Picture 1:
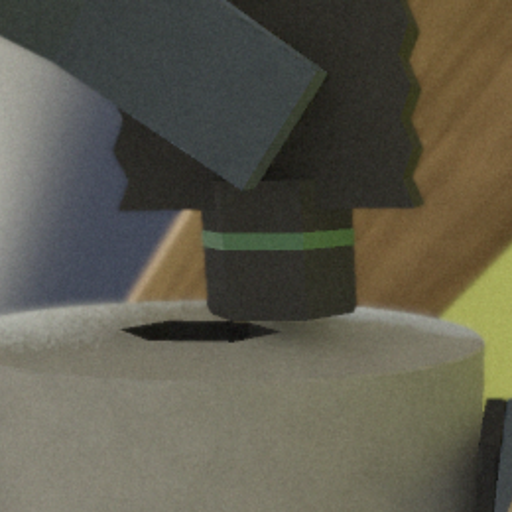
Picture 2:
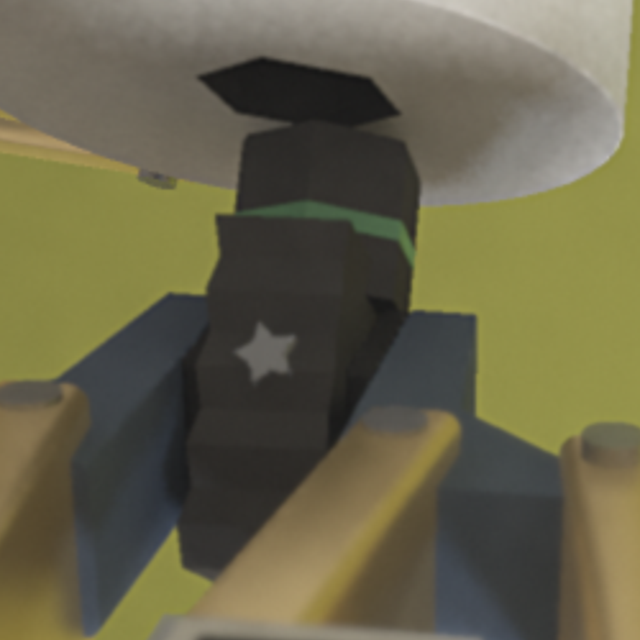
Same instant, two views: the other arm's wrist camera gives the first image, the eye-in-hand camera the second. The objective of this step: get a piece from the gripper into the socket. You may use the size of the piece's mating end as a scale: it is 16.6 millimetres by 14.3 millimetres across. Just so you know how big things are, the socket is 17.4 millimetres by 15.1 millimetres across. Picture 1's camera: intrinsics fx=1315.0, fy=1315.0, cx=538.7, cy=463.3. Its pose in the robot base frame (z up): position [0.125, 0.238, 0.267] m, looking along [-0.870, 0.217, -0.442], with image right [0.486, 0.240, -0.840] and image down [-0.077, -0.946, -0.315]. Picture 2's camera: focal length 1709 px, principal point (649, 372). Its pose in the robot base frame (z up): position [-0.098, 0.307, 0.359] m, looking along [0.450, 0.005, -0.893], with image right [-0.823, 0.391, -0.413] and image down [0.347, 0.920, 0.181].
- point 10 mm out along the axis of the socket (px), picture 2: (287, 210)
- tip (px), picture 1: (282, 313)
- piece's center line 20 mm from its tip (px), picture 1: (272, 125)
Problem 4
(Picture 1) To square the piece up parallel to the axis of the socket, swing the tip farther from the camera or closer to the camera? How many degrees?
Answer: 1 degree farther
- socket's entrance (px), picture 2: (300, 95)
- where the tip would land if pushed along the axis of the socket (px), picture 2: (337, 132)
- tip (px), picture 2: (335, 154)
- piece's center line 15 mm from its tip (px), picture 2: (318, 316)
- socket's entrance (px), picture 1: (200, 330)
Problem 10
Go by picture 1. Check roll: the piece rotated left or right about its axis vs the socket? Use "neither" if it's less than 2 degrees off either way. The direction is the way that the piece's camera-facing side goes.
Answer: left
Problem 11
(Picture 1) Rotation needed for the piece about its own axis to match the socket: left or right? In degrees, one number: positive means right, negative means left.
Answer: 8
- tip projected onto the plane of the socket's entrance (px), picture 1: (282, 332)
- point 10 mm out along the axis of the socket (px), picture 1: (198, 238)
